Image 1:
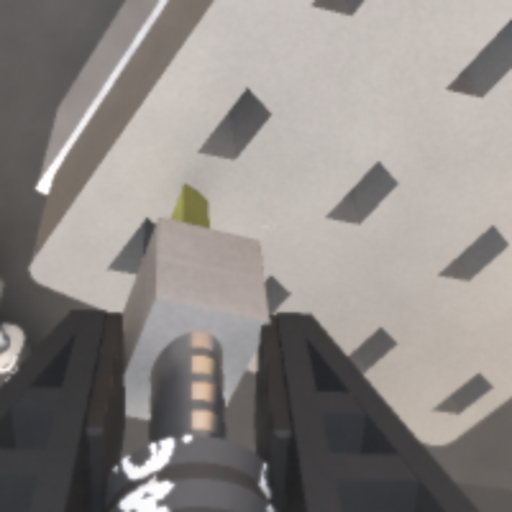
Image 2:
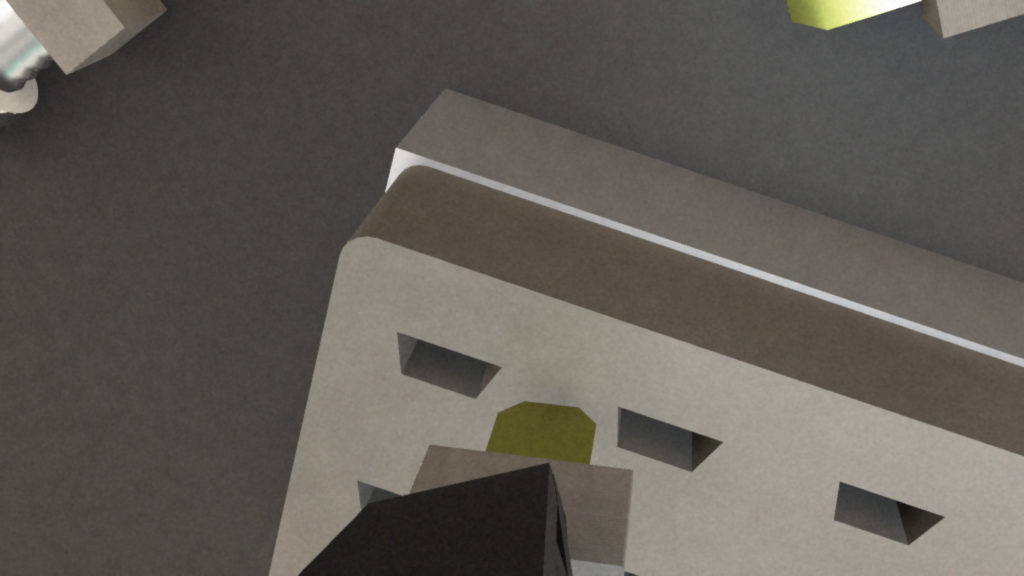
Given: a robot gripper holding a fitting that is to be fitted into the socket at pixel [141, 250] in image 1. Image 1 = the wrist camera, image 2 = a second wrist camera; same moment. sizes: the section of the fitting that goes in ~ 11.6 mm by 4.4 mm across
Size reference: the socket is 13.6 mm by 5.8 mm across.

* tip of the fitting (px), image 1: [185, 200]
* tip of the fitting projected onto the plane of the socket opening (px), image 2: [553, 403]
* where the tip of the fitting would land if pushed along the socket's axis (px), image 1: [185, 193]
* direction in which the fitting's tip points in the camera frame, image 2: [0.16, -0.46, 0.87]
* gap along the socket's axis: 2 mm
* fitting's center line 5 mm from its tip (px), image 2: [545, 436]
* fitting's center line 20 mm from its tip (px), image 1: [185, 295]
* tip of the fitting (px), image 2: [551, 412]
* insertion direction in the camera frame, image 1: [-0.02, -0.55, 0.84]
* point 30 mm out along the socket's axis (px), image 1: [131, 404]

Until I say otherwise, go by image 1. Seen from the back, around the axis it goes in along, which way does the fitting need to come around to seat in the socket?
Clockwise

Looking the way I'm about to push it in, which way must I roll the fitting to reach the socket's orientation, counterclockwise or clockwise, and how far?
Clockwise, 15°.
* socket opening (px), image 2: [443, 368]

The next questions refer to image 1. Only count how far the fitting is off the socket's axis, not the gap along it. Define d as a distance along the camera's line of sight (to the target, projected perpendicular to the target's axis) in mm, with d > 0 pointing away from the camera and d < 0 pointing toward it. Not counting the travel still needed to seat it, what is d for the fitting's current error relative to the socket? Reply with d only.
-12

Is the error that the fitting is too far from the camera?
No

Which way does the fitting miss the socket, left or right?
right

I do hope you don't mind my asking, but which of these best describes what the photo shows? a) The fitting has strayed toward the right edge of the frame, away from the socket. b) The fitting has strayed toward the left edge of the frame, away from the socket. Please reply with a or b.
a
